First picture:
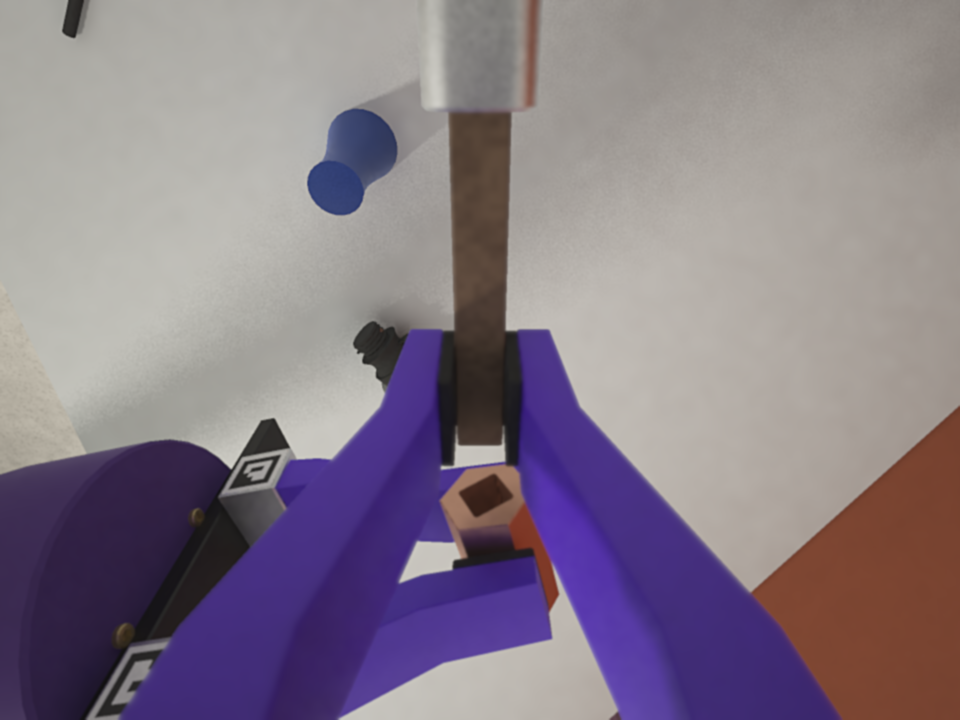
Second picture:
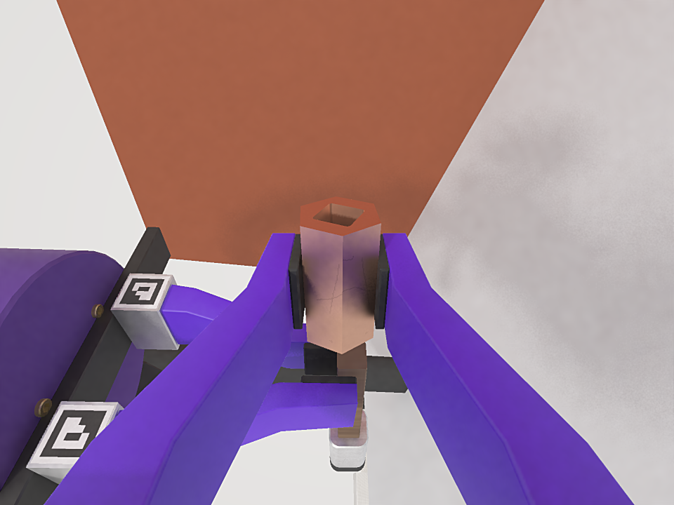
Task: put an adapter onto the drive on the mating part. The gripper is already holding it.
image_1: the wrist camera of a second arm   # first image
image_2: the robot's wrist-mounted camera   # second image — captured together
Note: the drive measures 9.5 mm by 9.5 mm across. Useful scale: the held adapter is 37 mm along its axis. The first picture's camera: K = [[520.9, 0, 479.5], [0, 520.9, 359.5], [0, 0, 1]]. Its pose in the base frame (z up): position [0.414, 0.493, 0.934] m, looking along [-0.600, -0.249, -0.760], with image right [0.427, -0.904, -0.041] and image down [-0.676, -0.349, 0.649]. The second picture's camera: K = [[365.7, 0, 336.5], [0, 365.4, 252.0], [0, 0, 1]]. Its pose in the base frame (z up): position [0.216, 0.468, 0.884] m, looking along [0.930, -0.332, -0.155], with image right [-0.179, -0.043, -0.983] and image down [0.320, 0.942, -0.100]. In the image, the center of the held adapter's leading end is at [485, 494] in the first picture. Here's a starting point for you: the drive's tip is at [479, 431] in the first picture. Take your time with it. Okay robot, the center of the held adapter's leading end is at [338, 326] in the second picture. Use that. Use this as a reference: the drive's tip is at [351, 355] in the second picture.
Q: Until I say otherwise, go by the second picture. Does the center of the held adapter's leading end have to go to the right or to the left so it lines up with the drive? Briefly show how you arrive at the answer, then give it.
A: Leading end at [338, 326], drive at [351, 355]
Gap along the axis ≈ 14.4 mm
Pushed straight on, it lands at [339, 351]
Its miss has a component of 12.9 px to the left
Scale that way ≈ 3.09 px/mm
Offset = 12.9 / 3.09 = 4.2 mm
Answer: Right
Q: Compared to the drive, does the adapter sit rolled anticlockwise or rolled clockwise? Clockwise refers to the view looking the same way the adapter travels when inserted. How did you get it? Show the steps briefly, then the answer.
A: Across its leading end, its midline runs from [309, 316] to [370, 337]
Matched to the drive, that would run from [304, 326] to [373, 326]
So it's rolled about 26° clockwise
Answer: Clockwise
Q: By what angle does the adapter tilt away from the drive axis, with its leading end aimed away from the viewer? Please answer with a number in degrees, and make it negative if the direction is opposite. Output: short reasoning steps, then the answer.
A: Leading end at [338, 326]
30 mm back along its center line: [339, 239]
If it were straight, that would be at [338, 256]
The difference has a component of 19.6 px away from the viewer
At about 2.85 px/mm, that's 19.6 / 2.85 = 6.9 mm
Its rear end leans asin(6.9 / 30) = 13° that way, so its leading end points toward the viewer
Answer: -13
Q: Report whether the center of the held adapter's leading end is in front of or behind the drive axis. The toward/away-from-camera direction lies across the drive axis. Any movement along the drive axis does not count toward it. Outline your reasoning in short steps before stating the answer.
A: The second picture: leading end at [338, 326], drive at [351, 355]
The first picture: leading end at [485, 494], drive at [479, 431]
Let g be the gap along the axis, d the offset away from the second picture's camera, and s the offset to the right in the second picture
s ≈ -4.2 mm
In the second picture it looks 7.8 mm out along the axis: 0.49 g + 0.87 d + 0.03 s = 7.8
In the first picture it looks 13.9 mm out along the axis: 0.79 g - 0.02 d - 0.61 s = 13.9
Solving: g = 14.4 mm, d = 1.0 mm
Answer: Behind
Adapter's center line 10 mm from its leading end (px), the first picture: [495, 525]
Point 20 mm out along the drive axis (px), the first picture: [479, 499]
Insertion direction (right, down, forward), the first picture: [0.00, -0.87, -0.50]
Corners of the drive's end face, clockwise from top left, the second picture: [337, 342], [365, 342], [367, 368], [337, 368]
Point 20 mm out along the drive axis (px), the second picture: [353, 319]
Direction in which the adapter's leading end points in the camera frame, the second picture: [0.00, 0.85, 0.53]
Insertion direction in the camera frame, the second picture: [0.01, 0.70, 0.71]
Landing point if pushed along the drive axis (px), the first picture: [485, 443]
